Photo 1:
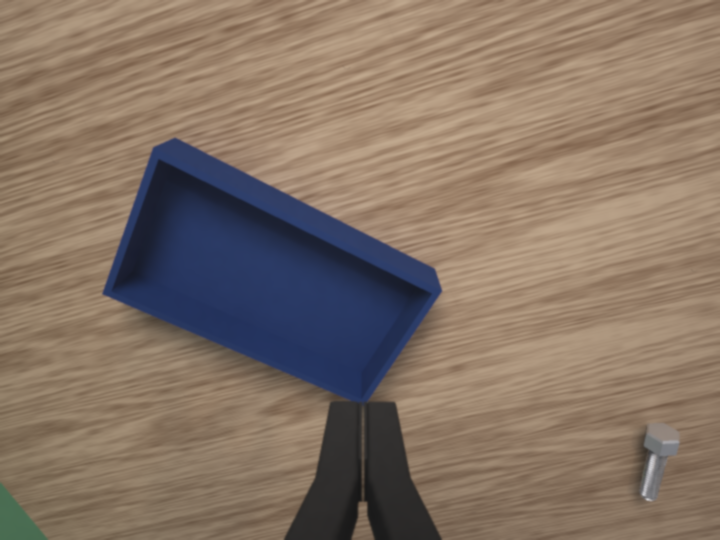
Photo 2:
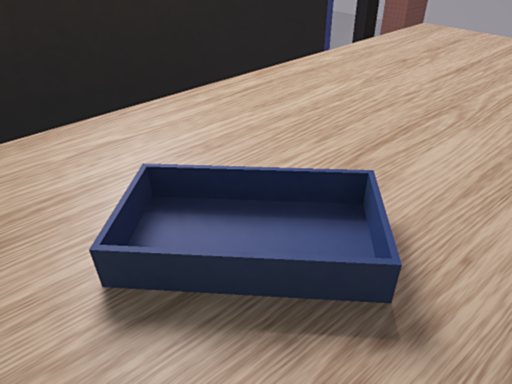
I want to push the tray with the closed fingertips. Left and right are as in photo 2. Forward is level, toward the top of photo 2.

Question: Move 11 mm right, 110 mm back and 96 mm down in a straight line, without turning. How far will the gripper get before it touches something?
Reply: All the way
